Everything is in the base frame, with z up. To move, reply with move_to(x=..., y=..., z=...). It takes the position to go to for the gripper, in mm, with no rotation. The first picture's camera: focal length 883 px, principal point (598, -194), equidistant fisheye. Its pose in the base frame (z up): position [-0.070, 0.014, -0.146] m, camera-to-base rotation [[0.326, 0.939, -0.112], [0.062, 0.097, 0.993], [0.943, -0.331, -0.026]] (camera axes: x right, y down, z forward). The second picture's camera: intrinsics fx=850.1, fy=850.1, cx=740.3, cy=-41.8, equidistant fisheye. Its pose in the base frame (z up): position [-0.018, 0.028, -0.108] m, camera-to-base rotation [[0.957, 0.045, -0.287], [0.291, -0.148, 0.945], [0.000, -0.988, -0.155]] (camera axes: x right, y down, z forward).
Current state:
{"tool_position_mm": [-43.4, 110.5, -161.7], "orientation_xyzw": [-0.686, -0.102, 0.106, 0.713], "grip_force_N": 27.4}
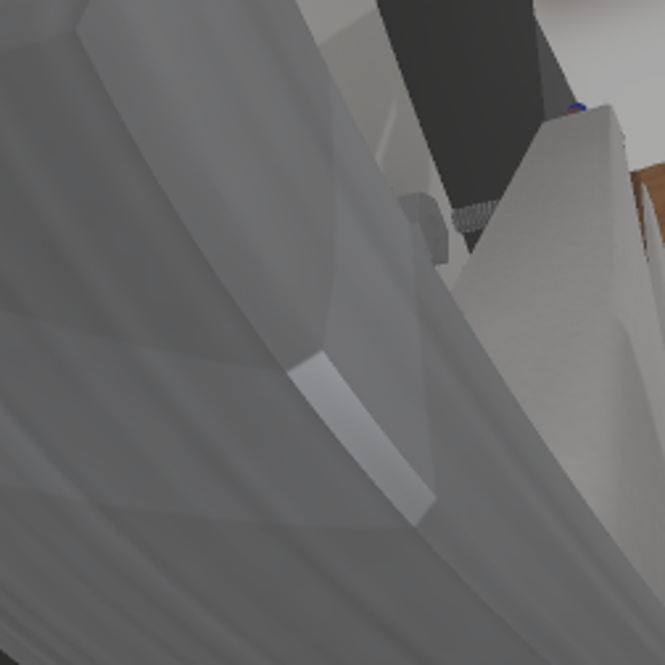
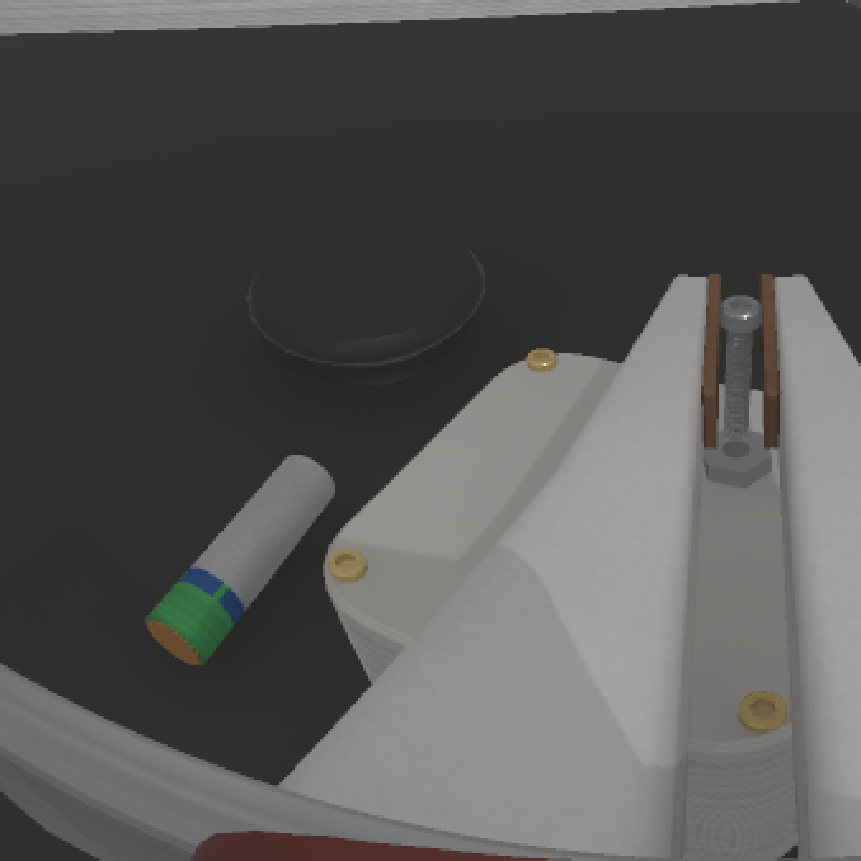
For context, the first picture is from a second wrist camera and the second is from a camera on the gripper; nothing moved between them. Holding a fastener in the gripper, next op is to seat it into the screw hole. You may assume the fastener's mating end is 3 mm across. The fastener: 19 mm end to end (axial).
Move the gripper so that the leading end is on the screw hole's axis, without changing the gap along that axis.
move_to(x=-43.4, y=110.5, z=-161.7)
